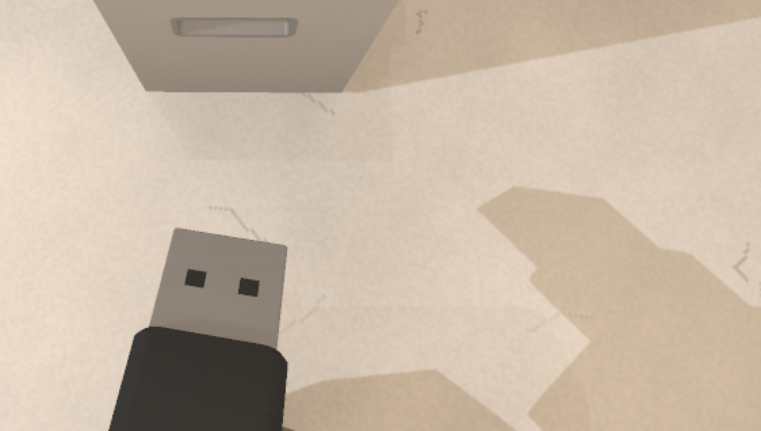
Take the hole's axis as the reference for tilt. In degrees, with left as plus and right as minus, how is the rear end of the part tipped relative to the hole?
+8.1°
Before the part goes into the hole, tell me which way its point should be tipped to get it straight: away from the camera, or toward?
Toward
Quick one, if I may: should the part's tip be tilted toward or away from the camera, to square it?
Toward
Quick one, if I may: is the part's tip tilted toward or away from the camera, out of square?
Away
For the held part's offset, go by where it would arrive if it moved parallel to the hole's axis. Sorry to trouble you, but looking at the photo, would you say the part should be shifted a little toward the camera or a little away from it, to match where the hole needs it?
toward
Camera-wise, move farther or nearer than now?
Nearer
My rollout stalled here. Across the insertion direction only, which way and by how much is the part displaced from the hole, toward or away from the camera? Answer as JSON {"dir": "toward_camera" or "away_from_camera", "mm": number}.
{"dir": "away_from_camera", "mm": 2}
